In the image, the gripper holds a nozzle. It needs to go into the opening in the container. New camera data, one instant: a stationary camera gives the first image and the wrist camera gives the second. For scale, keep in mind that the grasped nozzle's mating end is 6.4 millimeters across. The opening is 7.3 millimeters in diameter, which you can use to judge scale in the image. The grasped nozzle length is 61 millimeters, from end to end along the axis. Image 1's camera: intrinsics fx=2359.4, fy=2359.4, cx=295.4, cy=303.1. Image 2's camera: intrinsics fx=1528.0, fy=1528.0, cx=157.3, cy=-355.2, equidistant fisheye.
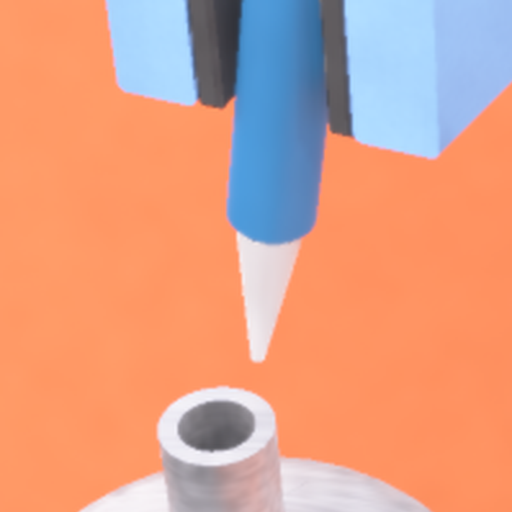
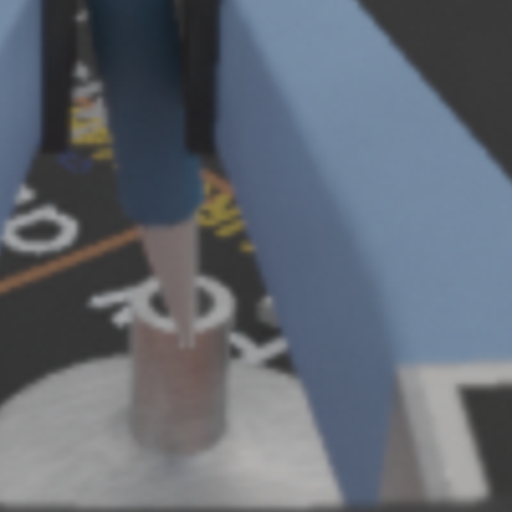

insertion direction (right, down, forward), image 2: [-0.02, 0.98, 0.18]
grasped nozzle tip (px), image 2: (189, 345)
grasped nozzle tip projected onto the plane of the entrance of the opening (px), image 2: (188, 352)
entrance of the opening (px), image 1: (216, 425)
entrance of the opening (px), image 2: (182, 302)
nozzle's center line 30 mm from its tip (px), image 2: (145, 94)
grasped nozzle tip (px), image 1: (257, 357)
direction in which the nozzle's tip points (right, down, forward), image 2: [0.14, 0.97, 0.18]
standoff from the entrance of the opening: 0.9 mm
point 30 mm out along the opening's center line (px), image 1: (184, 156)
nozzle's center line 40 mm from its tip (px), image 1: (291, 10)
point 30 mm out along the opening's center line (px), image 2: (191, 57)
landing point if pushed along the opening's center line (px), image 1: (258, 365)
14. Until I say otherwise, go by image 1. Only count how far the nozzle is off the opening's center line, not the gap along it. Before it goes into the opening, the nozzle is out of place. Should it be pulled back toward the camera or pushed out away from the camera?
Pulled back
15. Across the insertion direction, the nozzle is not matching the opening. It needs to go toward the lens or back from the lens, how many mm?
Toward the lens, 8.1 mm.
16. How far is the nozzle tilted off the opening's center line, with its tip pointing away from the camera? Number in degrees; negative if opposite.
5
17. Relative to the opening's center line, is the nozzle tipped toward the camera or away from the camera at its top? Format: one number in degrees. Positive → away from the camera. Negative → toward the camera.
-5
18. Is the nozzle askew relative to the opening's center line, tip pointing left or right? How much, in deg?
left, 8°
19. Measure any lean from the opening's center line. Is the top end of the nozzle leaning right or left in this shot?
Right.
